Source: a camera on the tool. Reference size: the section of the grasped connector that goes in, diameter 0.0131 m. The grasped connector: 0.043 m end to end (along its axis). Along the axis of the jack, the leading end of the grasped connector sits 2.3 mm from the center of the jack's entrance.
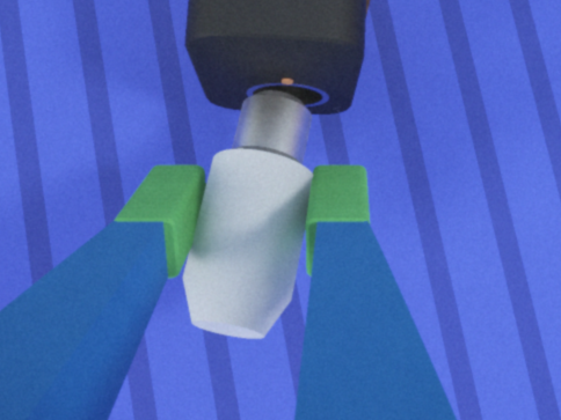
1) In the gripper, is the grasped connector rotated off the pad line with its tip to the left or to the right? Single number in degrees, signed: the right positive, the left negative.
9

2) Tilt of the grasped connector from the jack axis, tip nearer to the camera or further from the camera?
Further

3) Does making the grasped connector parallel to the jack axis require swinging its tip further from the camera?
No

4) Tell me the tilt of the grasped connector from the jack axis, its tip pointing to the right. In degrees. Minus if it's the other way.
8

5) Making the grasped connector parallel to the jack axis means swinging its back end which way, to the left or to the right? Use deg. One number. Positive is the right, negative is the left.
8

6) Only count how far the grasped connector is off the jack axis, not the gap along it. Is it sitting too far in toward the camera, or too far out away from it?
Too far in toward the camera

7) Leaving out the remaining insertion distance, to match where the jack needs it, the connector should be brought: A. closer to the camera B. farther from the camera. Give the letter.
B
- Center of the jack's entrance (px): (287, 95)
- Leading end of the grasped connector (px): (279, 102)
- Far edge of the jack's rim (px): (287, 105)
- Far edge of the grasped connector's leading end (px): (278, 112)
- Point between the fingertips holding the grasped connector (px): (260, 190)
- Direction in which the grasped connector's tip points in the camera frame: [0.16, -0.91, 0.37]
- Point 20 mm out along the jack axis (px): (282, 198)
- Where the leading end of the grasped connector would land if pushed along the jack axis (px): (280, 90)
